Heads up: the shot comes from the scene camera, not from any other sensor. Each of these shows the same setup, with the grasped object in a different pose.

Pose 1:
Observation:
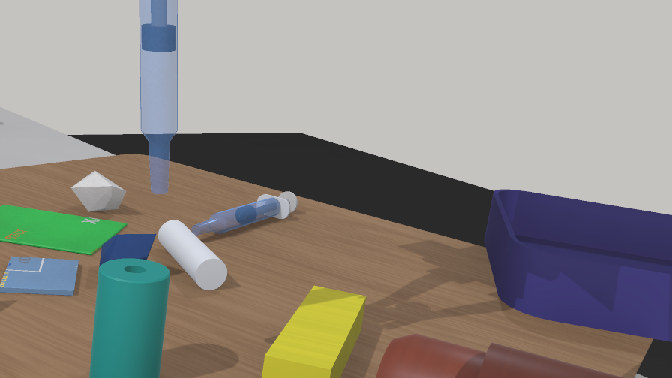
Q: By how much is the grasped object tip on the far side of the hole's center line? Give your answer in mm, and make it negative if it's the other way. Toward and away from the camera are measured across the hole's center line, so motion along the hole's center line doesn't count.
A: 3
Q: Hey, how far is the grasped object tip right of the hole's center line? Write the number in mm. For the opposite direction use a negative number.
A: 4
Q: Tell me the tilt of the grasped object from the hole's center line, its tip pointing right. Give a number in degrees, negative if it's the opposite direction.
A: 6
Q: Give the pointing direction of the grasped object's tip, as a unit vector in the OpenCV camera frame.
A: [-0.06, 0.95, 0.31]
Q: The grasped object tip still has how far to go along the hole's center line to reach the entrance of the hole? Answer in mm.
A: 22 mm

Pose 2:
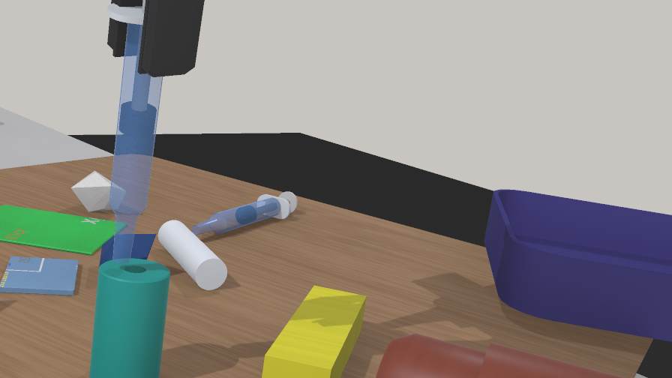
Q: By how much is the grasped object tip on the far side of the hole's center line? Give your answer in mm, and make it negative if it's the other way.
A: 0
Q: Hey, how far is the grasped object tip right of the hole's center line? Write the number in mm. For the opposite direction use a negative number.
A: -4
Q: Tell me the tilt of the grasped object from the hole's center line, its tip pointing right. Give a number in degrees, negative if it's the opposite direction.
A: -1
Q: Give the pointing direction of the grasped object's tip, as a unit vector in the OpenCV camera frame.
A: [-0.21, 0.88, 0.43]
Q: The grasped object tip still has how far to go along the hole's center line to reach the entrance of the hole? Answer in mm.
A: 3 mm

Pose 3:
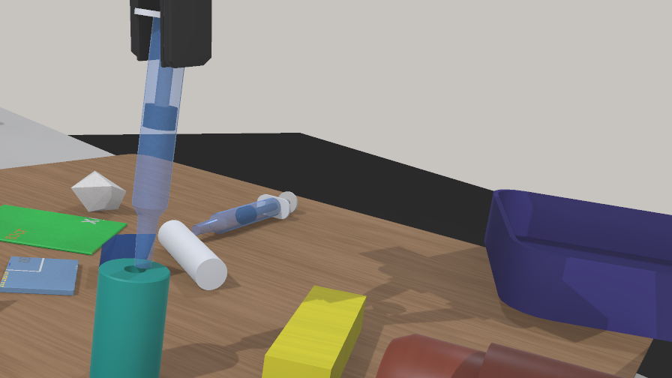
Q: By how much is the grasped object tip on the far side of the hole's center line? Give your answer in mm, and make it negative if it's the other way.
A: 2
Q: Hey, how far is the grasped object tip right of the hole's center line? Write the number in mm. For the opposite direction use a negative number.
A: 2
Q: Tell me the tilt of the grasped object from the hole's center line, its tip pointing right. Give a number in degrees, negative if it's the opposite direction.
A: -1
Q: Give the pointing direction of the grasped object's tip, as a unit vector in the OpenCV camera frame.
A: [-0.15, 0.97, 0.17]
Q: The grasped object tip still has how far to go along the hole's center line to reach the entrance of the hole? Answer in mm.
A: 0 mm

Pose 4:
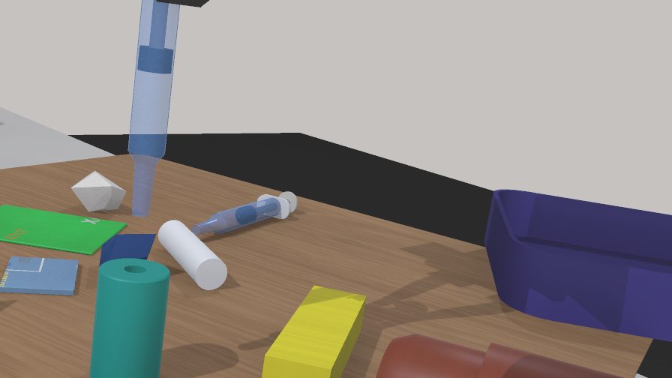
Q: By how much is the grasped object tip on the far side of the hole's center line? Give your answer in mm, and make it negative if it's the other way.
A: 0
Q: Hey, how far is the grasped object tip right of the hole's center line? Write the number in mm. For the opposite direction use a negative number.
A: 0
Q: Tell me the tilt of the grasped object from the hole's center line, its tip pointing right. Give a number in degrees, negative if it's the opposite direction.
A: 0
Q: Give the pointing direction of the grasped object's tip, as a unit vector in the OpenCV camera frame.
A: [-0.14, 0.97, 0.21]
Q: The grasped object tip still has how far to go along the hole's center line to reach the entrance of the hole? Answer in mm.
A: 16 mm
